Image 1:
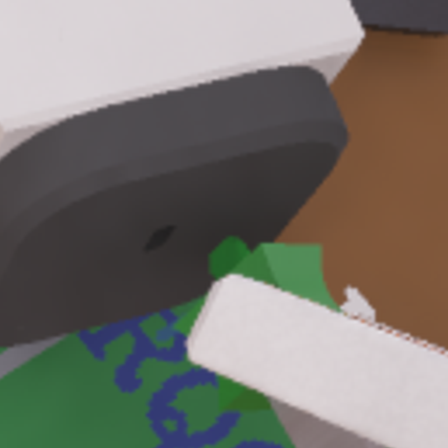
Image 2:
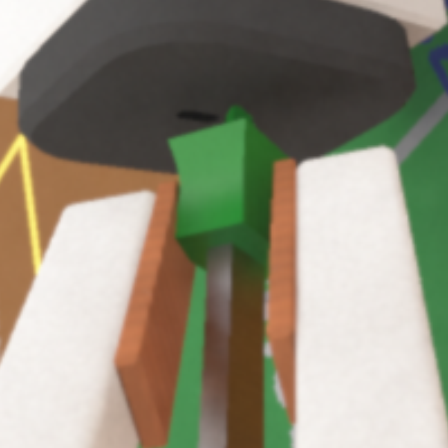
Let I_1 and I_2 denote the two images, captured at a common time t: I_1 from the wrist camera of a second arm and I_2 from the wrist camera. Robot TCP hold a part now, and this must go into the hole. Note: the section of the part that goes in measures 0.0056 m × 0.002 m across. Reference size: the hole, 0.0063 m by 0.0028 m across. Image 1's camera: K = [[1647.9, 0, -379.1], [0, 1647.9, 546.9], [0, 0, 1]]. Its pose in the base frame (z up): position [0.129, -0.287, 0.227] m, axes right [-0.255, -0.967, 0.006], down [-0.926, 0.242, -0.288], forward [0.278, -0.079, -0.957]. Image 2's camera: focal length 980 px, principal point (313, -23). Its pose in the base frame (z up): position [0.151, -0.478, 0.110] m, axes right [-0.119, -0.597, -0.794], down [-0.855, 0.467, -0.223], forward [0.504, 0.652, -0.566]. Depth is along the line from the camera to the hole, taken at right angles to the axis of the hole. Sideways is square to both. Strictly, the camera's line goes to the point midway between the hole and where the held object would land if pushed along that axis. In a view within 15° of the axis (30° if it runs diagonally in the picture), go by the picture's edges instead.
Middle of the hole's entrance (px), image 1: (158, 238)
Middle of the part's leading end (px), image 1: (221, 246)
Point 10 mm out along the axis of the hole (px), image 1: (187, 310)
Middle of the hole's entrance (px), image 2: (198, 116)
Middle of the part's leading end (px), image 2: (241, 113)
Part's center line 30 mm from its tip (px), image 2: (234, 355)
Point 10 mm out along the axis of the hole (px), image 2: (203, 189)
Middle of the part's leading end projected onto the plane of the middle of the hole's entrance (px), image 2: (239, 95)
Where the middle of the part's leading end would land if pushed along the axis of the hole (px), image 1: (214, 229)
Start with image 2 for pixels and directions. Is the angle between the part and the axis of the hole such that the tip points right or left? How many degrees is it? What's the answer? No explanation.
Right, 6°
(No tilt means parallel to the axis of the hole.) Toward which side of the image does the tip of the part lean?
Right
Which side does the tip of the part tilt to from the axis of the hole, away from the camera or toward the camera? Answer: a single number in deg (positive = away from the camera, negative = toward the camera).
8
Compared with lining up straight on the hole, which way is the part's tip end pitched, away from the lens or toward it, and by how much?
Away from the lens, 8°
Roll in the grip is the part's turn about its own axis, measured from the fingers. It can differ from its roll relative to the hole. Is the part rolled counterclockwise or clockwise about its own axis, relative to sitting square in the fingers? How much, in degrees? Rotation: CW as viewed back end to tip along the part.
Counterclockwise, 17°
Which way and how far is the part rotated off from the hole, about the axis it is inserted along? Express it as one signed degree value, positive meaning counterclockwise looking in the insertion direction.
-27°
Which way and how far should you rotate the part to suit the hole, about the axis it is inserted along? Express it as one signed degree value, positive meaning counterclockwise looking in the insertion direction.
+27°
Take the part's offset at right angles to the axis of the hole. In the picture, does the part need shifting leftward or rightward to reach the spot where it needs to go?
It needs shifting leftward.
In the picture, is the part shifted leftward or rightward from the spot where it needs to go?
It's shifted rightward.
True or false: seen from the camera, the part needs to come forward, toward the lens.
False
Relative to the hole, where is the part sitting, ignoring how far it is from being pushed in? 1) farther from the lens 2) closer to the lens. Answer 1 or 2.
2
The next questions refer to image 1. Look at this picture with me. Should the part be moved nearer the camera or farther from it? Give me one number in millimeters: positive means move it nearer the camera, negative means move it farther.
+5 mm
